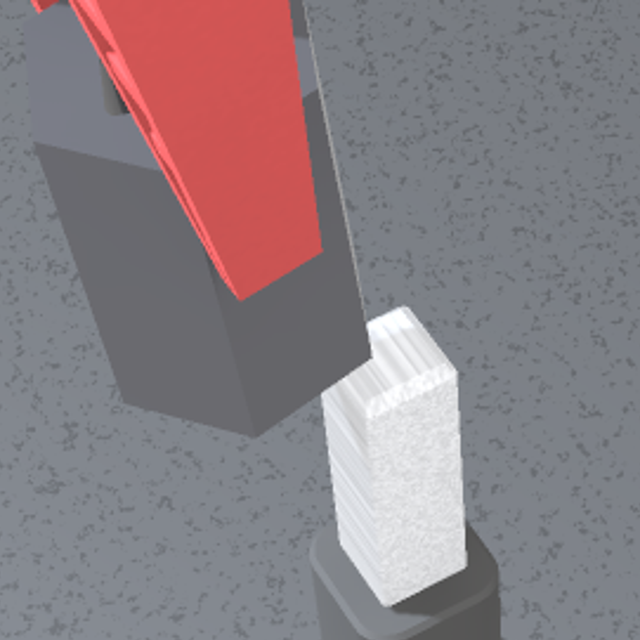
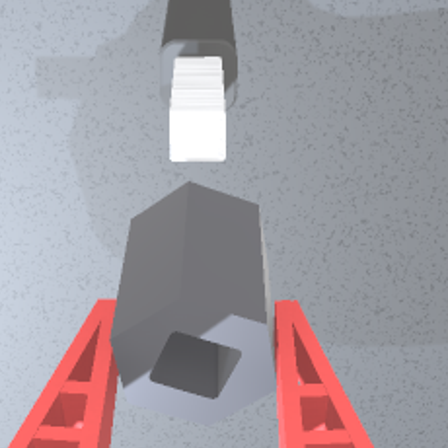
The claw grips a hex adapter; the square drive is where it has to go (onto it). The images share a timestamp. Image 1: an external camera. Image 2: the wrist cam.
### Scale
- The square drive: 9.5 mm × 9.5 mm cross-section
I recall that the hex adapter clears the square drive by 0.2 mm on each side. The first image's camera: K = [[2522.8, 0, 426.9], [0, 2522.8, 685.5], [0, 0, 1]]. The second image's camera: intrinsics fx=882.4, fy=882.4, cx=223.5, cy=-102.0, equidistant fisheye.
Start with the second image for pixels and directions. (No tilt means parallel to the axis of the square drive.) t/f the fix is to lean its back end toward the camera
true
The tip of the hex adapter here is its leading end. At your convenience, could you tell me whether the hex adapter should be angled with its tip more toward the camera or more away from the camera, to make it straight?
Away
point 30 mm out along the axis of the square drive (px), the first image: (363, 108)
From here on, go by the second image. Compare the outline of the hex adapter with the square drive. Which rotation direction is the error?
Clockwise
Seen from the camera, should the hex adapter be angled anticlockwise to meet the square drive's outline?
Yes
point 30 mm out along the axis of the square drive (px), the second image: (196, 223)
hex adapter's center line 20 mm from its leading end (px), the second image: (197, 317)
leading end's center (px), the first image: (241, 326)
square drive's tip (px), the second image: (197, 139)
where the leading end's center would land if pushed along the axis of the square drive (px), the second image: (200, 206)
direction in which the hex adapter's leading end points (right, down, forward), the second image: [0.00, -0.20, 0.98]
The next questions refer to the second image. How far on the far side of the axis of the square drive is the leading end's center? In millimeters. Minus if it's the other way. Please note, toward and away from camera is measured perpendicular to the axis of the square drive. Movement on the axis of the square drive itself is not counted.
+13
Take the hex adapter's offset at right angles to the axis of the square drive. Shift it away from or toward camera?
Toward
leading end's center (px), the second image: (200, 241)
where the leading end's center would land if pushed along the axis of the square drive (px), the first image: (256, 419)
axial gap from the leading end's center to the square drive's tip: 12 mm
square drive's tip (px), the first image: (385, 353)
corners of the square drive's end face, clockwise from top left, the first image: (324, 342), (401, 305), (446, 364), (368, 402)
